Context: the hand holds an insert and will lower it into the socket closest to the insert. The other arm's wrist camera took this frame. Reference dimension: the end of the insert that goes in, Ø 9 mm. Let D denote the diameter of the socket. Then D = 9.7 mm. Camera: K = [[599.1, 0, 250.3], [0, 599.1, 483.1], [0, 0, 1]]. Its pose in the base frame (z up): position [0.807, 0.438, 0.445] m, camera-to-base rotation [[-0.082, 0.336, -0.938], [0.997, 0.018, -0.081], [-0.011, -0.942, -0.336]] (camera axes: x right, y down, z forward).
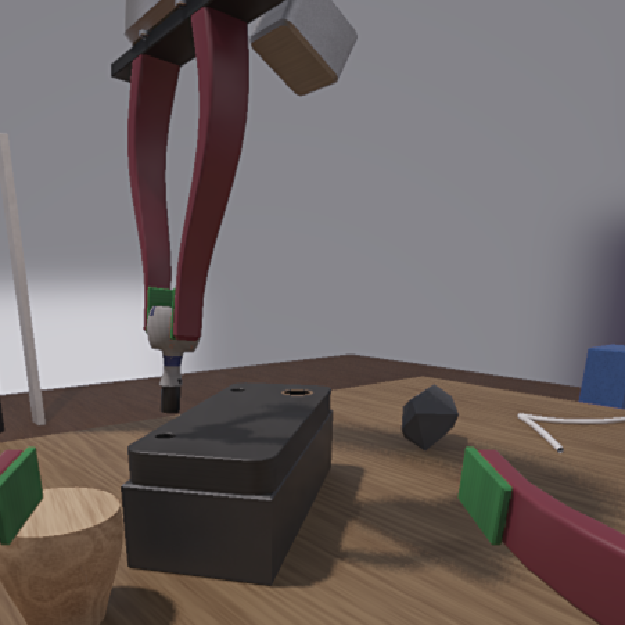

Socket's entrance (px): (165, 435)
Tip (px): (169, 412)
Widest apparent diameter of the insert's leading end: 19 px
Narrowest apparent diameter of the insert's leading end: 3 px
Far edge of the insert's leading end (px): (169, 410)
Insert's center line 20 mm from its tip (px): (172, 368)
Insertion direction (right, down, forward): [0.01, 0.94, 0.34]
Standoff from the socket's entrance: 12 mm
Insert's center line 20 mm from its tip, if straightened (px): (167, 368)

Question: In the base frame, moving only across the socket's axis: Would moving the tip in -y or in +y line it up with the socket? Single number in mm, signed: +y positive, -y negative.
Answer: -3

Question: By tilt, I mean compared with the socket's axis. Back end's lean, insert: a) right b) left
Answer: a

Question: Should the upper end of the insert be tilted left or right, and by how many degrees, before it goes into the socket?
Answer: Left, 6 degrees

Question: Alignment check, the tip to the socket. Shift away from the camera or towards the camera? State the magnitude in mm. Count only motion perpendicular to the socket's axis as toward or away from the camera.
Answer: Unclear from this view: somewhere between 4 mm towards and 7 mm away. I'd look again from closer, or from another side.

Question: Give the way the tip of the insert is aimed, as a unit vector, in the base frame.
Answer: [0.08, -0.09, -0.99]

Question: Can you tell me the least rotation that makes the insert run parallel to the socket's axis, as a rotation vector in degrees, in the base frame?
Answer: [5, 5, 0]

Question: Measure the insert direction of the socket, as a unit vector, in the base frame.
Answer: [0.00, 0.00, -1.00]
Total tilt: 7°
